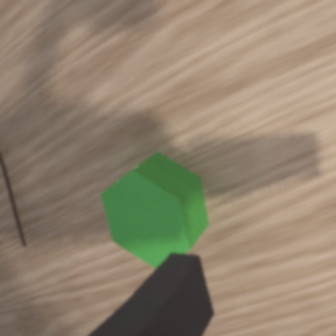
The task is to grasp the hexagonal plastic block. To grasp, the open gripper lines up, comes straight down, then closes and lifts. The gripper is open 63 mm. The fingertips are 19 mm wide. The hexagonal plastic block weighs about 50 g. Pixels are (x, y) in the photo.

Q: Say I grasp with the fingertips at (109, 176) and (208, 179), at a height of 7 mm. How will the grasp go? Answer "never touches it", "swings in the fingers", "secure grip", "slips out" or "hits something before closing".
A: secure grip
